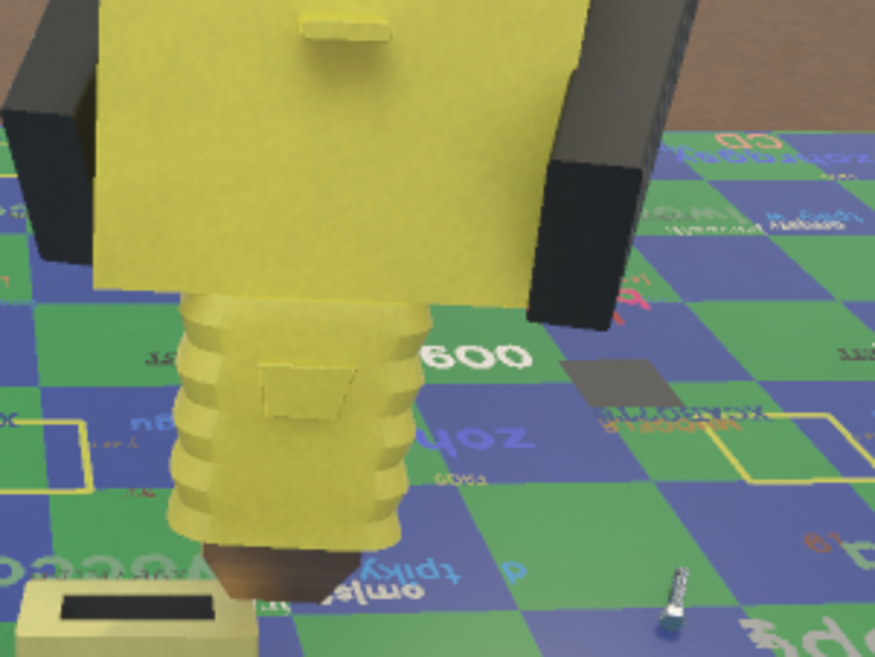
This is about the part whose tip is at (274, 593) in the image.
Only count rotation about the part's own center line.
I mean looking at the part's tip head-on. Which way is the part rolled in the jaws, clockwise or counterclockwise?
Clockwise
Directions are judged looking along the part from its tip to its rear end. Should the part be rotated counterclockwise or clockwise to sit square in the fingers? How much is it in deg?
Counterclockwise, 17°
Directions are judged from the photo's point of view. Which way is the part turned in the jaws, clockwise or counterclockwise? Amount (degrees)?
Counterclockwise, 17°
